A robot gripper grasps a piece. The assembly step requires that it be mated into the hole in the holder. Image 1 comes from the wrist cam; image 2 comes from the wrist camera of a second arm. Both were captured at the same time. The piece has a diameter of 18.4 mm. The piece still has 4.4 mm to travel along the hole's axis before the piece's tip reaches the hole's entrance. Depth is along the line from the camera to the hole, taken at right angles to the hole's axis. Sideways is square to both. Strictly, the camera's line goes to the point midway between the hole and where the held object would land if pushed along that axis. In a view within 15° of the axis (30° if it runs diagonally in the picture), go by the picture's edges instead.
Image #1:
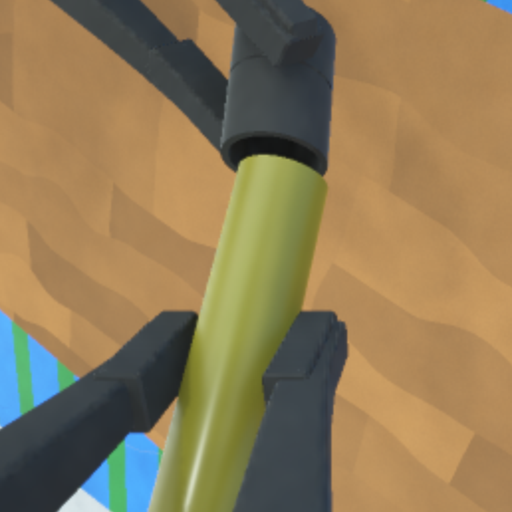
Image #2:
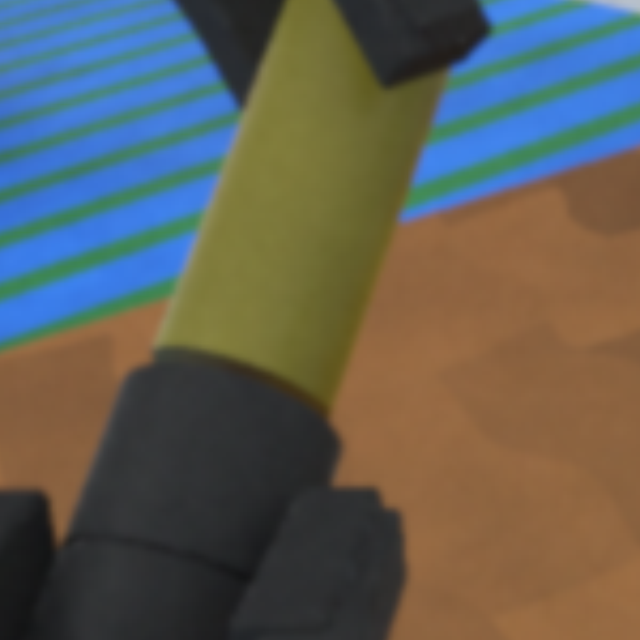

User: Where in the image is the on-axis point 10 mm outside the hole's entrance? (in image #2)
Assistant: (263, 331)

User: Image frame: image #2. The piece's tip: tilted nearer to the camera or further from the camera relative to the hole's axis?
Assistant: further

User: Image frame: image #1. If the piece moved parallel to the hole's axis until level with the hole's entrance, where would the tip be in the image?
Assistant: (285, 161)

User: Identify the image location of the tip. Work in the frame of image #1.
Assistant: (284, 179)

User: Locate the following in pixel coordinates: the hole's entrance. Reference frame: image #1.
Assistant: (275, 160)

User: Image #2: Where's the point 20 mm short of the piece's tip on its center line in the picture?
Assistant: (305, 212)

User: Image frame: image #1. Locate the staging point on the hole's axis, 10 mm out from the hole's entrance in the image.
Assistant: (271, 203)

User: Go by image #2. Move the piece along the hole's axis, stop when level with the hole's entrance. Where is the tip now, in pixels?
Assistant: (228, 425)

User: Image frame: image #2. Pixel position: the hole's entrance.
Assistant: (233, 419)

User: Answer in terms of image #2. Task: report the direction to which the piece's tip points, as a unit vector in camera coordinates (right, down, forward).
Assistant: [-0.26, 0.93, -0.25]

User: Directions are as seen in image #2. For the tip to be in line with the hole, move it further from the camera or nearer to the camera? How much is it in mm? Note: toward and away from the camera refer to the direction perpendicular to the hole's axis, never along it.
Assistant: nearer, 2 mm

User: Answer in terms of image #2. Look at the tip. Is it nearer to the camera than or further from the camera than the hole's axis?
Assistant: further

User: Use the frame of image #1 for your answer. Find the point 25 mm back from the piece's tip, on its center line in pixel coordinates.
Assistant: (257, 289)

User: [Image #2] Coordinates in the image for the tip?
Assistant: (241, 387)

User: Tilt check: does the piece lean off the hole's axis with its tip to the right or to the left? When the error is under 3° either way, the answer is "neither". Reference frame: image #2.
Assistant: neither

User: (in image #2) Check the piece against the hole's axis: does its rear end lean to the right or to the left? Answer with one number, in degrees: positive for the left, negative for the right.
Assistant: -1.2
